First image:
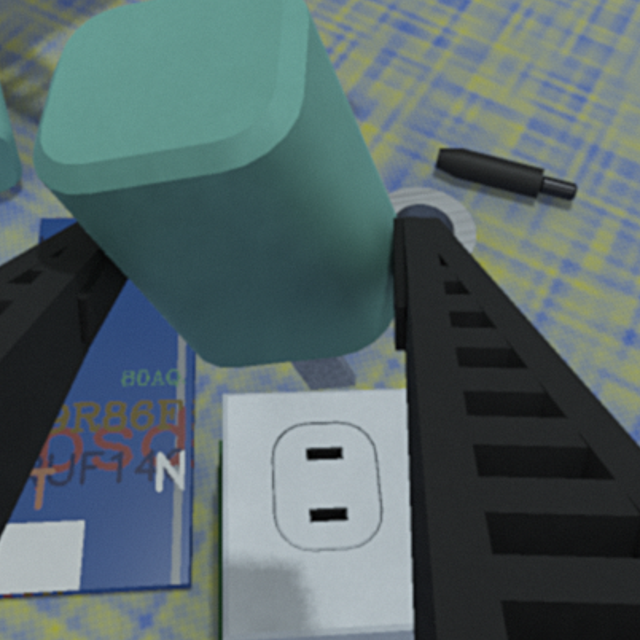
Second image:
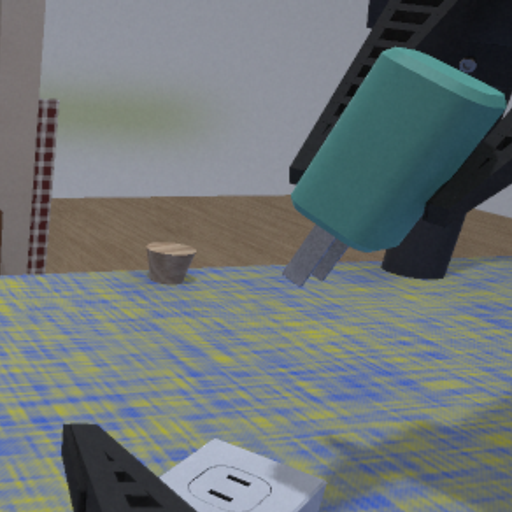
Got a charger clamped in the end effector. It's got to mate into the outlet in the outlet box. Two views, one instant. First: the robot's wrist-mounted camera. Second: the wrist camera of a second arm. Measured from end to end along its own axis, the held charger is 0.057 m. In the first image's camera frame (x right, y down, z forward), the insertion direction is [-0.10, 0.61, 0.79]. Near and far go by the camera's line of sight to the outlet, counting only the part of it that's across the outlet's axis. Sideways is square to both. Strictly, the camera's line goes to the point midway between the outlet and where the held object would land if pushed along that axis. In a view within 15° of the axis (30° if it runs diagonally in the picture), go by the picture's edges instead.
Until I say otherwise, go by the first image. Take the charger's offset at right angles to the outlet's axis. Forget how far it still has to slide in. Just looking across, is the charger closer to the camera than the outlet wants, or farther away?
closer
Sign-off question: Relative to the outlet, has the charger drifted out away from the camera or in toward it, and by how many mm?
In toward the camera, 7.6 mm
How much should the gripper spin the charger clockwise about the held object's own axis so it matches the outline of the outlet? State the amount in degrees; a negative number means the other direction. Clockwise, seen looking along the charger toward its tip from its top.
-6
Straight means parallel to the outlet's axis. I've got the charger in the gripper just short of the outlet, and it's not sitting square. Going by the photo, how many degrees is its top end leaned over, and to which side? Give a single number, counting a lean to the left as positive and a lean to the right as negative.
21°
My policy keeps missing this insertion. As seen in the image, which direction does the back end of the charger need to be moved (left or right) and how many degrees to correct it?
Right, 21 degrees
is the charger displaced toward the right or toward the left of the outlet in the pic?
toward the left
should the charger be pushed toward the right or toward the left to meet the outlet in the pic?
toward the right
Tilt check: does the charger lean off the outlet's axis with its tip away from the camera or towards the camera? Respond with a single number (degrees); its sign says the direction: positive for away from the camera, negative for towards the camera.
5
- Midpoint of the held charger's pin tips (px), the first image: [335, 342]
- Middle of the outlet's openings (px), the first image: [326, 483]
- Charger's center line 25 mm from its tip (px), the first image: [275, 248]
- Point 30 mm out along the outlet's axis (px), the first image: [338, 416]
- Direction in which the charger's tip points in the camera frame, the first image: [0.27, 0.56, 0.78]
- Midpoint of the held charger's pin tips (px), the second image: [302, 278]
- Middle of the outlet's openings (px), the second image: [229, 487]
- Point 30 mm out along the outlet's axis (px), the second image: [249, 403]
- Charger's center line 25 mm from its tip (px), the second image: [360, 197]
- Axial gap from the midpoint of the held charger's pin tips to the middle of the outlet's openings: 67.9 mm
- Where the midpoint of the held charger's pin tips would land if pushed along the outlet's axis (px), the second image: [251, 484]
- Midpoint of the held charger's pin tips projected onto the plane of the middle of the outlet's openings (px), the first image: [308, 518]
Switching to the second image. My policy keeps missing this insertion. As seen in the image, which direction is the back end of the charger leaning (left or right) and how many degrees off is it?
Right, 20 degrees
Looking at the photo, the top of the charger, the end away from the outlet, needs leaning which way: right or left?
left
